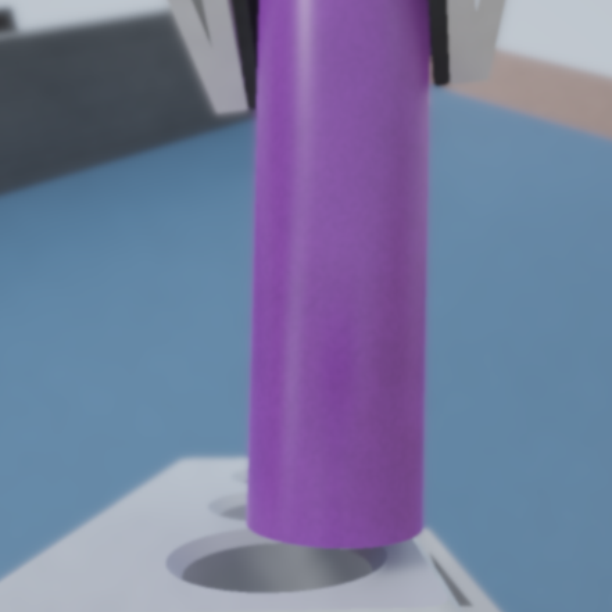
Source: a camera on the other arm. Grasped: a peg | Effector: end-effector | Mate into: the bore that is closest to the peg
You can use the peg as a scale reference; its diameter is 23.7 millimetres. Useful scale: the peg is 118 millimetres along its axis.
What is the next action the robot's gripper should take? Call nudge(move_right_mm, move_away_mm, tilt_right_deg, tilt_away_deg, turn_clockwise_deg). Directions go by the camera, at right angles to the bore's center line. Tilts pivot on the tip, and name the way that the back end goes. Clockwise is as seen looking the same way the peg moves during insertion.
nudge(-7.6, -1.0, -2, 0, 0)
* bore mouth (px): [277, 553]
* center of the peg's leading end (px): [334, 522]
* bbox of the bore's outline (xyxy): [182, 529, 371, 586]
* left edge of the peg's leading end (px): [246, 520]
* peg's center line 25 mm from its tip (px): [338, 336]
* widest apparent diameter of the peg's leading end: 177 px
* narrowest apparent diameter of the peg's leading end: 45 px
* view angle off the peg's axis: 76°
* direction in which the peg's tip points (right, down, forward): [-0.02, 1.00, -0.04]
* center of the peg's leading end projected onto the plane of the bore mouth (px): [334, 550]
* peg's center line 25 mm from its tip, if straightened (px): [332, 336]
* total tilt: 2°
